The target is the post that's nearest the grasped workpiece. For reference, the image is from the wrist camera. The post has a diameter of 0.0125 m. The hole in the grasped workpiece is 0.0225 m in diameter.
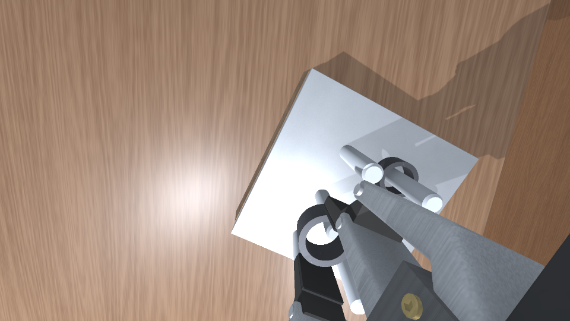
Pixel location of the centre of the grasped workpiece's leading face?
(321, 227)
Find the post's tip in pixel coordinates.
(336, 233)
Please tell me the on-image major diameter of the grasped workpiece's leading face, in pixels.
50 px
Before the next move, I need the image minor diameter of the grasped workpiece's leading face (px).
46 px
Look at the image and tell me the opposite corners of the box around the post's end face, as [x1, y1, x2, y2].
[329, 226, 344, 240]
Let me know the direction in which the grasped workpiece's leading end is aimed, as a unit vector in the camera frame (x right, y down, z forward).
[-0.03, -0.19, 0.98]
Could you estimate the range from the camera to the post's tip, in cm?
14.6 cm
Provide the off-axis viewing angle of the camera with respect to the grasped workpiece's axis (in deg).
30 deg
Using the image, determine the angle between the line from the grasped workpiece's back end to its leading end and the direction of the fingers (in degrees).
0 deg
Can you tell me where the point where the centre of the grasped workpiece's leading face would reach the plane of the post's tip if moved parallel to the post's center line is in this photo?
(321, 226)
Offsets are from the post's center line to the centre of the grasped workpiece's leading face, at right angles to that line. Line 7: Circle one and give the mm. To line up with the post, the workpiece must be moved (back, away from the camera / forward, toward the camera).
Back, away from the camera, 7.8 mm
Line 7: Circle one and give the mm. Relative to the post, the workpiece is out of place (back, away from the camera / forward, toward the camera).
Forward, toward the camera, 7.8 mm
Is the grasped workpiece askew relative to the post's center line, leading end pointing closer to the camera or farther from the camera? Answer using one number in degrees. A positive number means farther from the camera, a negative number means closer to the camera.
3
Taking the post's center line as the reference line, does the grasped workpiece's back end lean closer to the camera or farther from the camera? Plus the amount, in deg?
closer, 3 deg
